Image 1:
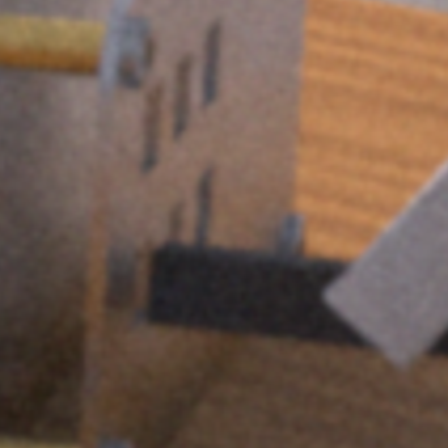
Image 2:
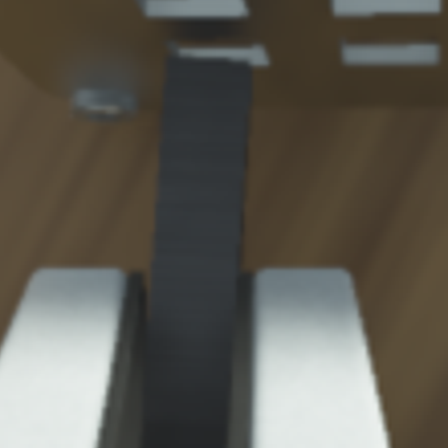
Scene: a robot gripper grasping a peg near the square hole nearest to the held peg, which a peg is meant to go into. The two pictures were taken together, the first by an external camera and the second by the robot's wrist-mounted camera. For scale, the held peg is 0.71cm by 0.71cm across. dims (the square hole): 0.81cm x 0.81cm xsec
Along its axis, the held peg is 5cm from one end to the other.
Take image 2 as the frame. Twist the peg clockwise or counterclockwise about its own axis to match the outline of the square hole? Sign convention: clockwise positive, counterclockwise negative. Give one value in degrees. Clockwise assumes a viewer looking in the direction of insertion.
-6
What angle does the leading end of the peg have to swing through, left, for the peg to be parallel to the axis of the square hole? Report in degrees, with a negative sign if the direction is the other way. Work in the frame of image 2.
3
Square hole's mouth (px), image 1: [144, 279]
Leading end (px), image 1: [156, 282]
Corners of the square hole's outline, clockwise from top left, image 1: [155, 228], [150, 310], [133, 331], [137, 248]
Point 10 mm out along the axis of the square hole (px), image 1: [248, 289]
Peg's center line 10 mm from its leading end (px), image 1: [260, 293]
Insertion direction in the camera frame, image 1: [-0.95, -0.10, 0.30]
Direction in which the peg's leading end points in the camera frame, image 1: [-0.94, -0.10, 0.34]
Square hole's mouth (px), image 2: [217, 52]
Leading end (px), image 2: [210, 67]
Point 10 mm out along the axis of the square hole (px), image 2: [215, 167]
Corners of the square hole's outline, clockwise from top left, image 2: [162, 40], [258, 39], [269, 64], [179, 65]
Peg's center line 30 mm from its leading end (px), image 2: [187, 416]
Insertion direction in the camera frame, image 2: [0.01, -0.99, 0.10]
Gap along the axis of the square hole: 1 mm
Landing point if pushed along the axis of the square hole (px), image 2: [211, 52]
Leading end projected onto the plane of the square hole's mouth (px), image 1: [143, 280]
